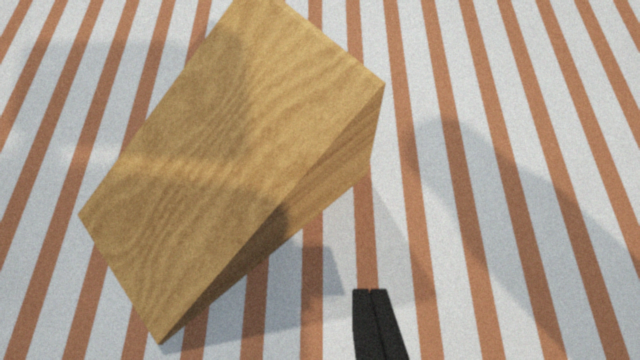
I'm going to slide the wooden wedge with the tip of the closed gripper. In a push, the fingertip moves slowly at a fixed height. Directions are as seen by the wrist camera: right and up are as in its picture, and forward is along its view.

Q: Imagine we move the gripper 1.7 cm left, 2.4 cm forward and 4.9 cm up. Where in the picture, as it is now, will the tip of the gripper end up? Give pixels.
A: (303, 126)

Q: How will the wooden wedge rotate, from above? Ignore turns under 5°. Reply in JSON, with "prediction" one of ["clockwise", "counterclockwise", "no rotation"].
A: {"prediction": "counterclockwise"}
